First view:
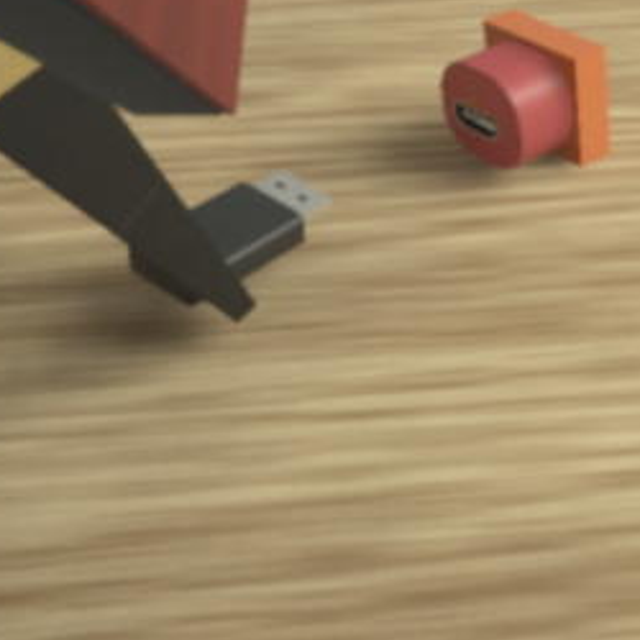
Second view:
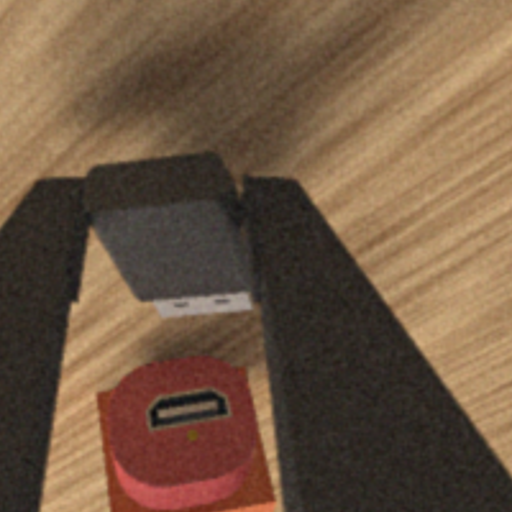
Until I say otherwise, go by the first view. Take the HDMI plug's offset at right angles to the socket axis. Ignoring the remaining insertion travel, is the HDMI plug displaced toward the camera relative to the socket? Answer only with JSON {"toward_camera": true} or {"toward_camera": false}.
{"toward_camera": false}
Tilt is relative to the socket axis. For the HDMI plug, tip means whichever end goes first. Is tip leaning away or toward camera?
away
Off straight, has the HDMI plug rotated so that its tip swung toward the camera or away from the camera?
Away from the camera
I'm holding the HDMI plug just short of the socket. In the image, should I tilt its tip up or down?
Down
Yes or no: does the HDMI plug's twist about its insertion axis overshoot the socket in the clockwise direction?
Yes
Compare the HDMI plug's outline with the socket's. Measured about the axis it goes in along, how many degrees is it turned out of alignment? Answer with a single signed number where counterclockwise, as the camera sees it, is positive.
-10 degrees
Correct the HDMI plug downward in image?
Yes
